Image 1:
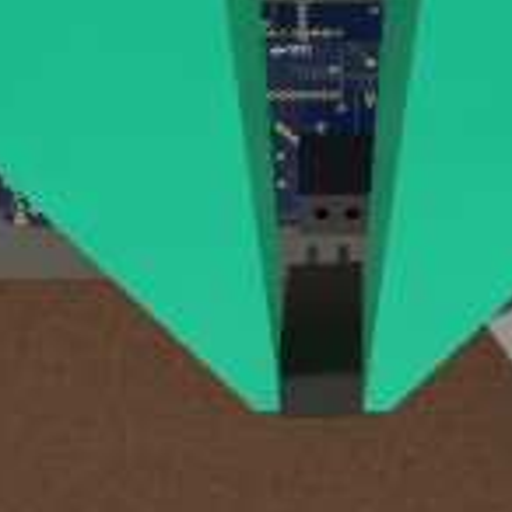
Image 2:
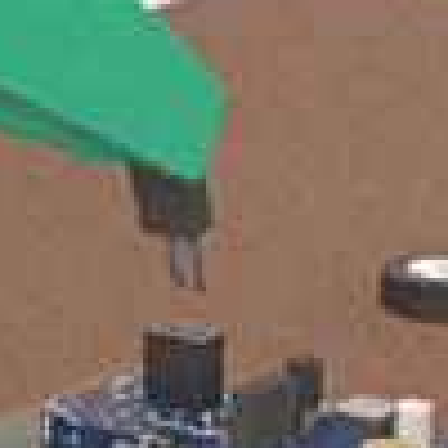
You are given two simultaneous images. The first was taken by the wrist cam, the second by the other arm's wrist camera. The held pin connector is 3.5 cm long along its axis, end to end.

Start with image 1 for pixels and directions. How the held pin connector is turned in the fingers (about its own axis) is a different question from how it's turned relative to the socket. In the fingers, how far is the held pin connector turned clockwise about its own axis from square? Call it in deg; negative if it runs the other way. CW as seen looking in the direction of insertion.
-3

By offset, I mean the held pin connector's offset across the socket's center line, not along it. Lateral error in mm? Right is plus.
-1.1 mm

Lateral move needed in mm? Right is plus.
1.1 mm

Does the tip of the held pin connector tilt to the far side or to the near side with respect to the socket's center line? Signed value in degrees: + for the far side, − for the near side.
21

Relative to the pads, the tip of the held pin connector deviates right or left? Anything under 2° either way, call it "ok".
ok
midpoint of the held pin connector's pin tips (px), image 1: (328, 249)
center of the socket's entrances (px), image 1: (337, 215)
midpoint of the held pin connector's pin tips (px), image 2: (190, 288)
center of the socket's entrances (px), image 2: (184, 331)
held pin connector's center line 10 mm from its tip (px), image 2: (176, 222)
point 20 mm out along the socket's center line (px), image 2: (187, 179)
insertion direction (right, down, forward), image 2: [-0.03, 0.93, 0.37]
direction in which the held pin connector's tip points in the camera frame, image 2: [0.14, 0.76, 0.64]
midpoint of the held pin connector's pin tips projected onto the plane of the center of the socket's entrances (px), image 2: (189, 333)
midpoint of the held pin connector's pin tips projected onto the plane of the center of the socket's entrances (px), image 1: (327, 211)

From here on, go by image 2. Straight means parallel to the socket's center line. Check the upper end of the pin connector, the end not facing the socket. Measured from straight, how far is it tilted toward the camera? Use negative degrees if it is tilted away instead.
18°

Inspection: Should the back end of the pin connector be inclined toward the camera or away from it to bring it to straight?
The back end should be inclined 18° away from the camera.
